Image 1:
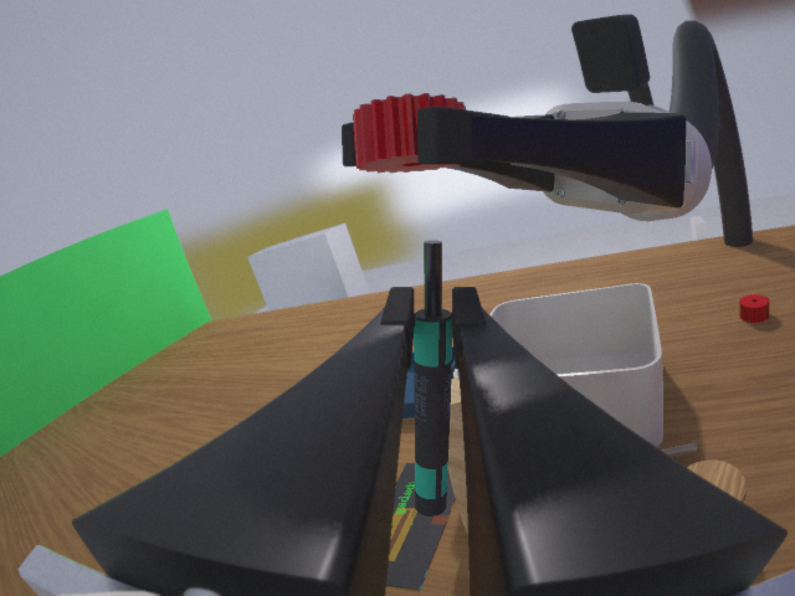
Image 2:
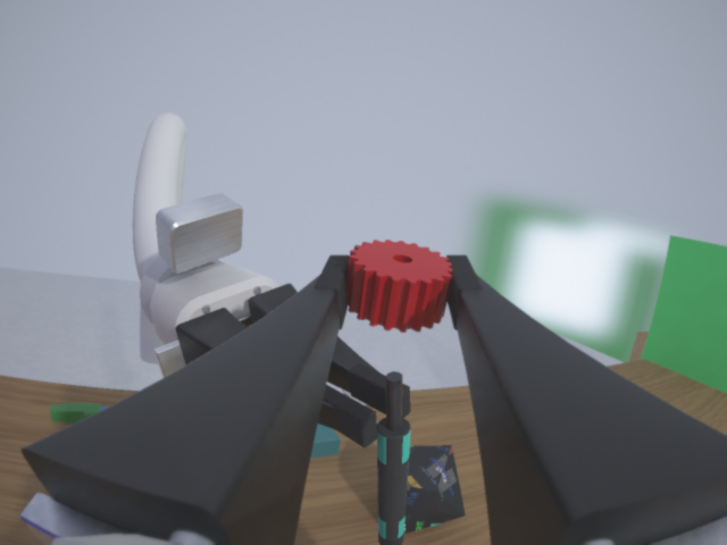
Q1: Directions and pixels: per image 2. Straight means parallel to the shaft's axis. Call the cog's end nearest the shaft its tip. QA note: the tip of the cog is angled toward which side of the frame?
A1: Left
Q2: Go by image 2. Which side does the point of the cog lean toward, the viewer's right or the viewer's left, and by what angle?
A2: The viewer's left, 9°
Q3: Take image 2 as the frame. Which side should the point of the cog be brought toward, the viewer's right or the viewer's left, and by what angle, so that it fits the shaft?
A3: The viewer's right, 9°
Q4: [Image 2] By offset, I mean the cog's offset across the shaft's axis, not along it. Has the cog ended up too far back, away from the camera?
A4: Yes
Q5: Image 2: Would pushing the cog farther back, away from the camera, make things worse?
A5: Yes
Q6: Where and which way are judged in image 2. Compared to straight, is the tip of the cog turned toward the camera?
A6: No
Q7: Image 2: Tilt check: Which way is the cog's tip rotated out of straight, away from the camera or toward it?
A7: The tip is rotated 3° away from the camera.
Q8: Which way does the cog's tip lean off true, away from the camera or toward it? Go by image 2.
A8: Away
